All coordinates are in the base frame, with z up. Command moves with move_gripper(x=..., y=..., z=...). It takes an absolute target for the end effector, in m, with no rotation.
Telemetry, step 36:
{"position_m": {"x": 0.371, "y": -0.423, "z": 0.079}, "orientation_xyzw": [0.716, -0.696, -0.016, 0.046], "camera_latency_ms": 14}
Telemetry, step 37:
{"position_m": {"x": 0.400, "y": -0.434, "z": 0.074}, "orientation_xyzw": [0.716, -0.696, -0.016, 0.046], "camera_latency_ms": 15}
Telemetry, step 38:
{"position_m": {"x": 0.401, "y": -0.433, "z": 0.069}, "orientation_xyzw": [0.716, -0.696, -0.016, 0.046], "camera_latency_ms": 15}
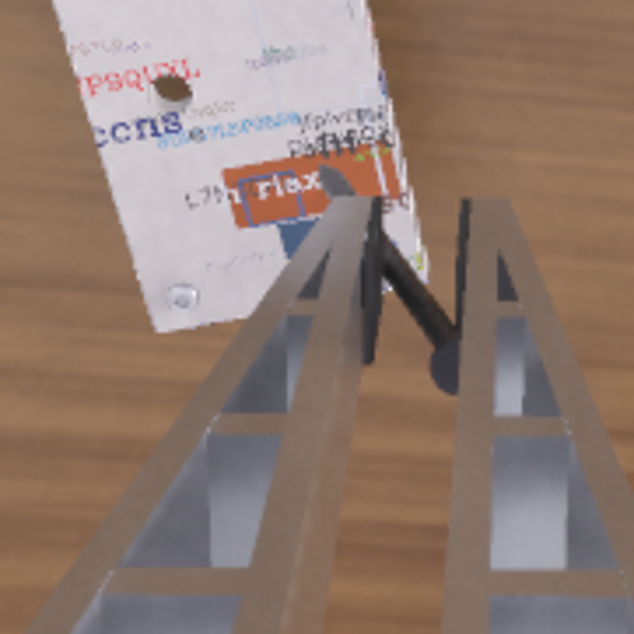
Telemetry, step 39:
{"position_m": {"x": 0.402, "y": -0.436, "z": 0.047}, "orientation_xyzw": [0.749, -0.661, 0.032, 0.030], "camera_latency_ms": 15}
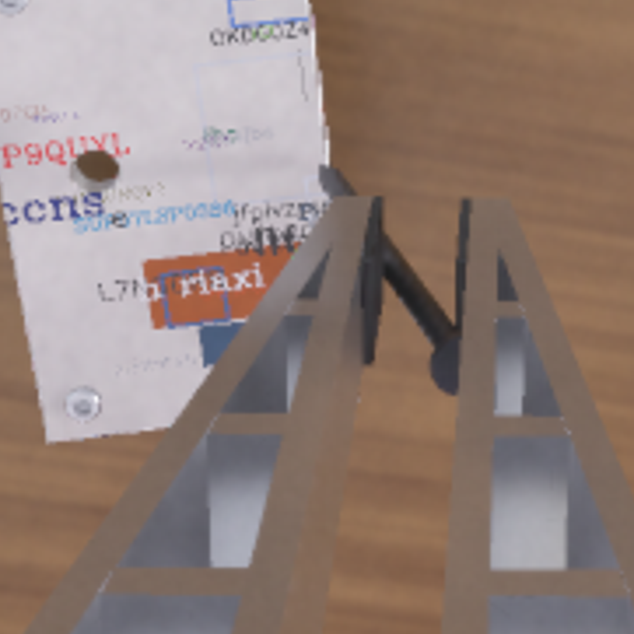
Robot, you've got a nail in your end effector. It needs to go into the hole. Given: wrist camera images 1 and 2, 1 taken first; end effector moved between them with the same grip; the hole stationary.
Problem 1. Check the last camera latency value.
15 ms

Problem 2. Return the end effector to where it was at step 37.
move_gripper(x=0.400, y=-0.434, z=0.074)

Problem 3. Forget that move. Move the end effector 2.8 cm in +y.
move_gripper(x=0.402, y=-0.408, z=0.047)
